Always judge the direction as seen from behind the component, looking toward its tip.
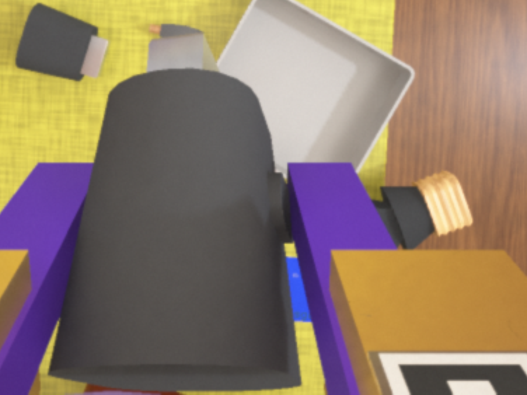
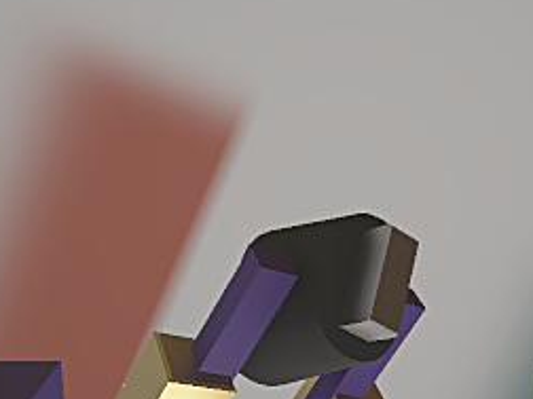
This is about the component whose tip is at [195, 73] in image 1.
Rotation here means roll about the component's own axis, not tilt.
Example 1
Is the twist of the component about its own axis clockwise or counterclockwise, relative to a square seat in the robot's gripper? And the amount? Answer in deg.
Counterclockwise, 13 degrees
